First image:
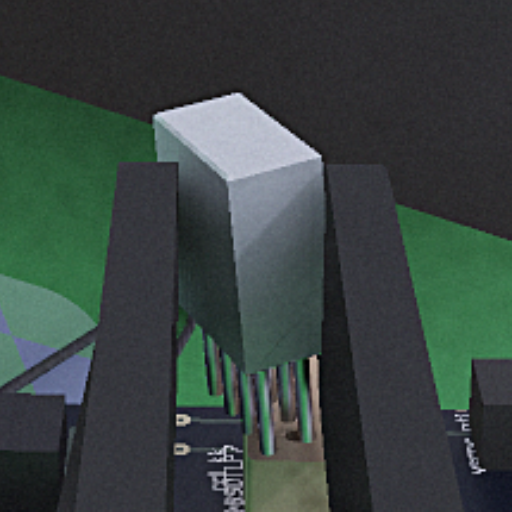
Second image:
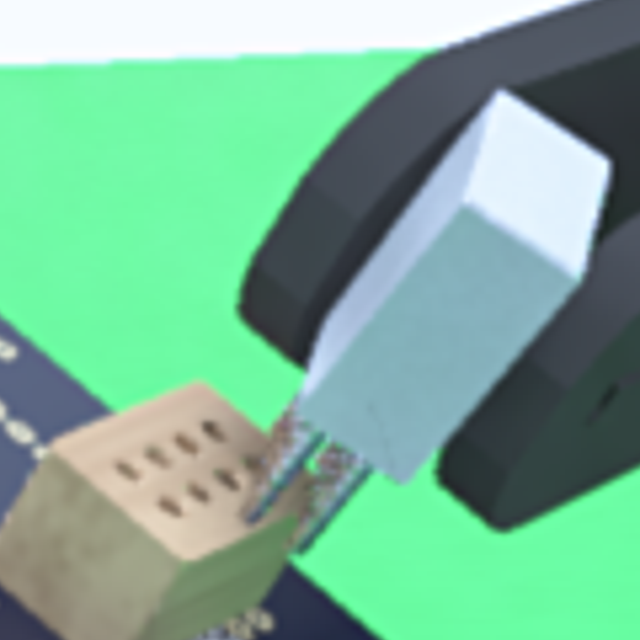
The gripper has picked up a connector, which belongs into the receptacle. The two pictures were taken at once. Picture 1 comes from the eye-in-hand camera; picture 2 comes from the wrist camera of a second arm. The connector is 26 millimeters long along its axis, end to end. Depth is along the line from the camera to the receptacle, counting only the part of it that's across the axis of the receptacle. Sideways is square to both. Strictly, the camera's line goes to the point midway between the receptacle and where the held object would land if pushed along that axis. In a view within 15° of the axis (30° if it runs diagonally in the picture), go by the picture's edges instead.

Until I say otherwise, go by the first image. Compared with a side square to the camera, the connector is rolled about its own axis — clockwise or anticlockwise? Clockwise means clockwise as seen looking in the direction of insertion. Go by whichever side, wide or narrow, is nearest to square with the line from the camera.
Anticlockwise
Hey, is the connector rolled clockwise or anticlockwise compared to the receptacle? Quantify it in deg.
Anticlockwise, 24°
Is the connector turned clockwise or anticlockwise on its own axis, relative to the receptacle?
Anticlockwise
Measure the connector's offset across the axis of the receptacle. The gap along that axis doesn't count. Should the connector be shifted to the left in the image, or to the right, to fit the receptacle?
It should be shifted to the right.
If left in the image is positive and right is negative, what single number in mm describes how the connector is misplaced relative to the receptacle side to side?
+4.5 mm
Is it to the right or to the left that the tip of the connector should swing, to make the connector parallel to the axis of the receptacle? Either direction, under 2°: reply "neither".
Left
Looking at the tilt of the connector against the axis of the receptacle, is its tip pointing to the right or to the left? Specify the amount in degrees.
Right, 6°
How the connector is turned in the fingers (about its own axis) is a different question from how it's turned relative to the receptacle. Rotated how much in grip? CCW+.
+24°
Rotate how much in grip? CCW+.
-24°
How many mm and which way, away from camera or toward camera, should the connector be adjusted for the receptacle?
3.9 mm away from the camera.
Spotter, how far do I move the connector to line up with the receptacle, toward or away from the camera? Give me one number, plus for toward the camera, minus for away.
-3.9 mm
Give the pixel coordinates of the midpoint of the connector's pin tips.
(260, 414)
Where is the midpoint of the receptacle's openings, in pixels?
(313, 401)
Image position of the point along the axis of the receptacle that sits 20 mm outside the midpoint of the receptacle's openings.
(319, 187)
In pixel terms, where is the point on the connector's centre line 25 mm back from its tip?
(234, 141)
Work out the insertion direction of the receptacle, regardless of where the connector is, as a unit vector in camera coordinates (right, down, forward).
[0.00, 0.95, 0.31]
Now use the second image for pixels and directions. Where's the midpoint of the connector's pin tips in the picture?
(285, 491)
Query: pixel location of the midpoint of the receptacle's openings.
(194, 468)
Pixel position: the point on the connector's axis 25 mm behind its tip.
(532, 191)
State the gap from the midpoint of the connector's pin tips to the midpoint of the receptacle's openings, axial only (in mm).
0.8 mm
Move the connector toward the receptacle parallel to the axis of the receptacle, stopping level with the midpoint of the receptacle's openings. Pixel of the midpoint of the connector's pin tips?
(279, 501)
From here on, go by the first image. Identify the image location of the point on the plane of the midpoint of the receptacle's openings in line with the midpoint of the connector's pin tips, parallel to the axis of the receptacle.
(260, 423)
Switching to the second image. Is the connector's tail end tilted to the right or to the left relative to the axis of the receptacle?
Right
